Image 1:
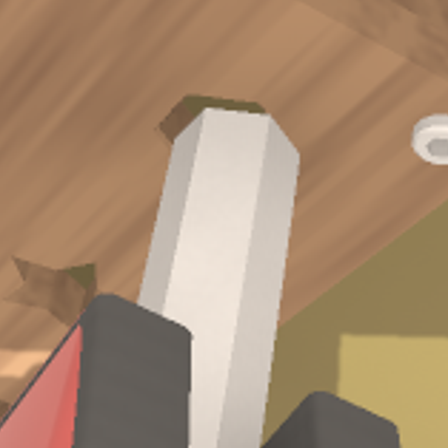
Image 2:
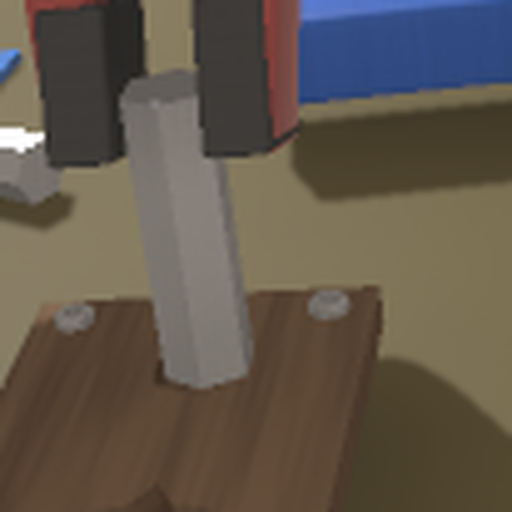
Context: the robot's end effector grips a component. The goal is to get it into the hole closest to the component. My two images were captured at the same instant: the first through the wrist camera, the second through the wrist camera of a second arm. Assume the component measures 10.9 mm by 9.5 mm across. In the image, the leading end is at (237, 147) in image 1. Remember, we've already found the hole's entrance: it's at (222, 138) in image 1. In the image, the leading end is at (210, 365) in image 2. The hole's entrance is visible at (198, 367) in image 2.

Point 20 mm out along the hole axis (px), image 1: (181, 343)
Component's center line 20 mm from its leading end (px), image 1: (199, 352)
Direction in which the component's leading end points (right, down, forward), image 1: [0.15, -0.66, 0.74]
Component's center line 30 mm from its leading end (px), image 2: (173, 128)
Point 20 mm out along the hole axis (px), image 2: (172, 213)
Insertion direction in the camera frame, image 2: [0.06, 0.81, 0.58]
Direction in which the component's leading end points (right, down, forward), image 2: [0.06, 0.81, 0.58]
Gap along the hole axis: 0.2 mm
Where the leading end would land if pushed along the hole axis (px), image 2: (210, 366)
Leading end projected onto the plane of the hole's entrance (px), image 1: (237, 145)
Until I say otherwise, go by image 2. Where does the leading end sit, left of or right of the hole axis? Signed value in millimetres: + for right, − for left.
1.4
